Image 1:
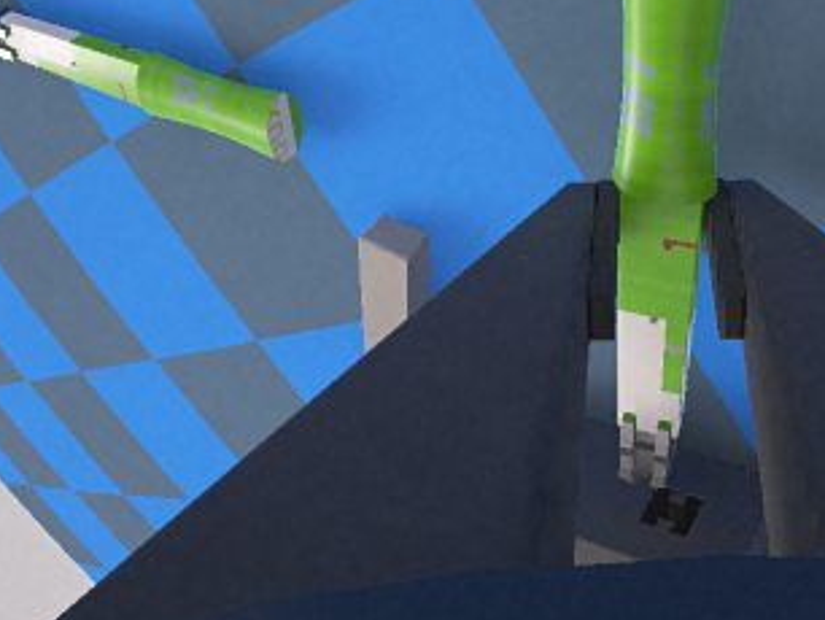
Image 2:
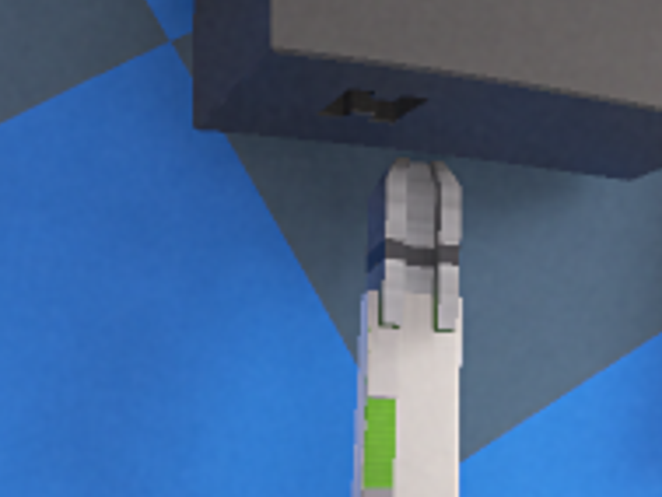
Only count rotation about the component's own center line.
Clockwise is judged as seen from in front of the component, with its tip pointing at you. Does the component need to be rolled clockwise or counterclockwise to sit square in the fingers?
clockwise
